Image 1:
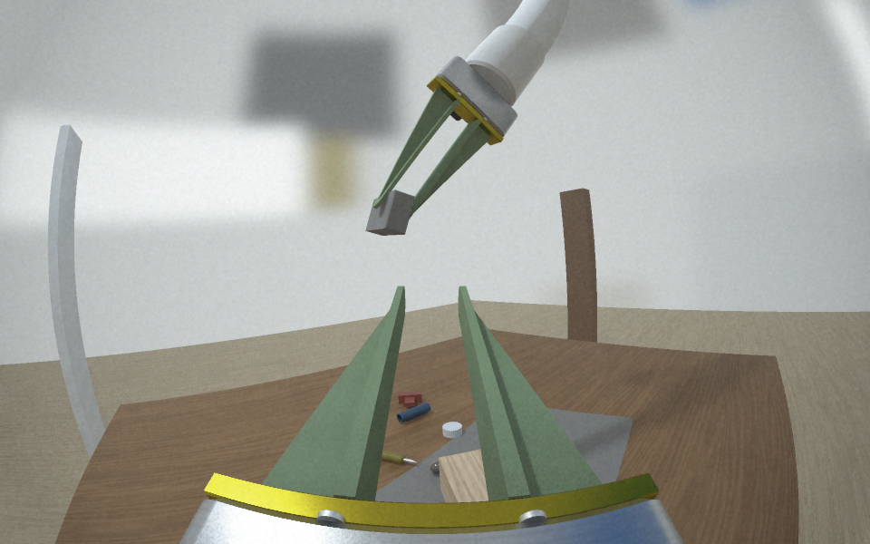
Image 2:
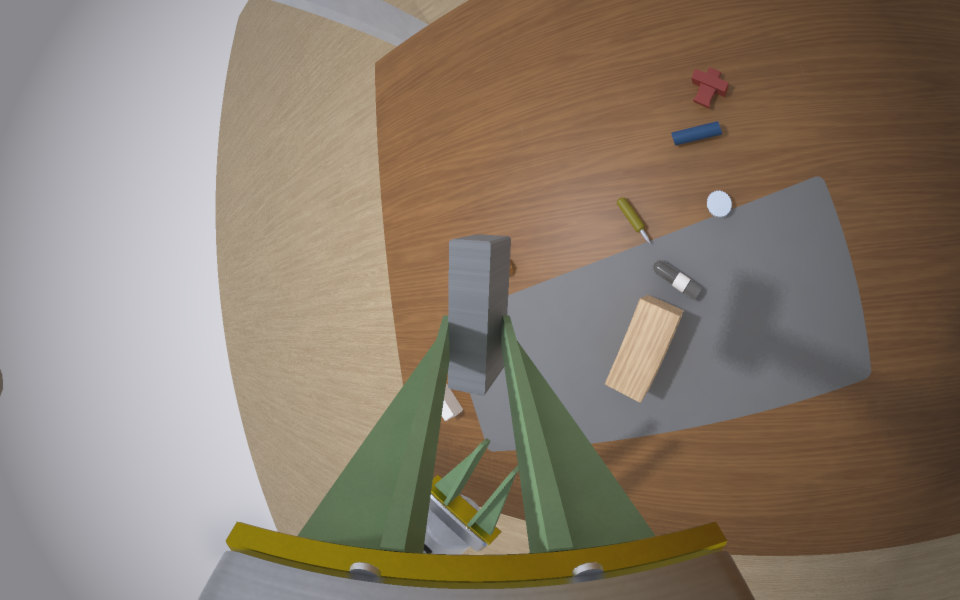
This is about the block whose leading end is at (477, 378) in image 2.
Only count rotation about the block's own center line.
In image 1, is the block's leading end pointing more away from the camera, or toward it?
Toward
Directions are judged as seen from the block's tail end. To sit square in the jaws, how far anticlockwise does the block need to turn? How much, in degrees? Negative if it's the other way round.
19.8
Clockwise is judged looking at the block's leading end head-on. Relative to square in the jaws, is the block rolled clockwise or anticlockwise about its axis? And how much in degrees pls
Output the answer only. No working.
Anticlockwise, 19.8 deg
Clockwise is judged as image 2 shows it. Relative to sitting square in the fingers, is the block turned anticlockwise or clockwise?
Clockwise
